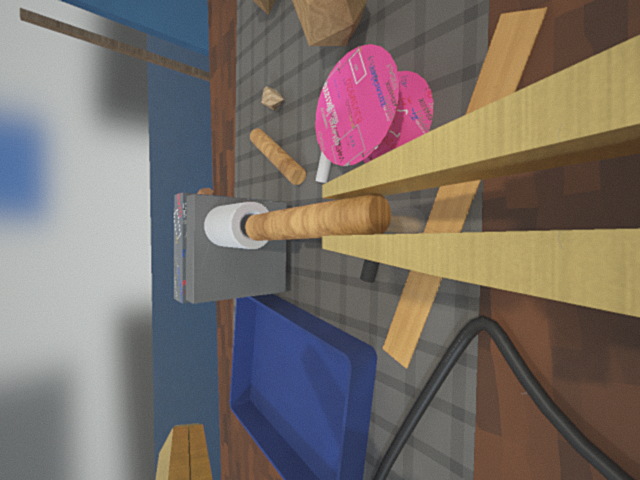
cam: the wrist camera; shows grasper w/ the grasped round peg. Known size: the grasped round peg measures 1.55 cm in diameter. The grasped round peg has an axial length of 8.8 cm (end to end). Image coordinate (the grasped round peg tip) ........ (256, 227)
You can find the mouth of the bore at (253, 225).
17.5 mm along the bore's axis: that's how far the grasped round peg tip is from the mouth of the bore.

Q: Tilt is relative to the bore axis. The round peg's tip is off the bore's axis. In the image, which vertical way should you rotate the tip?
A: Up
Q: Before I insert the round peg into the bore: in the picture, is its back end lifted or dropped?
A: Lifted
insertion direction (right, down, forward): [-0.64, -0.03, 0.77]
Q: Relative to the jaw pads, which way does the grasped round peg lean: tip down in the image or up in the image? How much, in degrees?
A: down, 2°
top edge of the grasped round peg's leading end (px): (256, 215)
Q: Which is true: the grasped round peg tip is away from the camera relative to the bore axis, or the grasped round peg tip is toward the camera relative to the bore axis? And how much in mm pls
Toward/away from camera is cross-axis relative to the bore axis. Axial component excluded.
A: toward, 7.0 mm
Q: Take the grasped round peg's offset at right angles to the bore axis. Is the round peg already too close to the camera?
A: Yes
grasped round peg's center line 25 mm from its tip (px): (281, 224)
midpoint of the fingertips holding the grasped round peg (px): (337, 217)
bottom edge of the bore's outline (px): (253, 238)
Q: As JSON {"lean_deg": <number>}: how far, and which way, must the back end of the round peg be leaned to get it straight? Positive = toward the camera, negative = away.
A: {"lean_deg": 2}
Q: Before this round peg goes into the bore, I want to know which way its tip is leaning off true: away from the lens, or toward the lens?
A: Toward the lens
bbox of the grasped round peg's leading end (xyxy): [246, 216, 266, 239]
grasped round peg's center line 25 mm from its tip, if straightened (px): (280, 227)
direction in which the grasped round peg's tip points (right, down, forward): [-0.67, 0.03, 0.74]
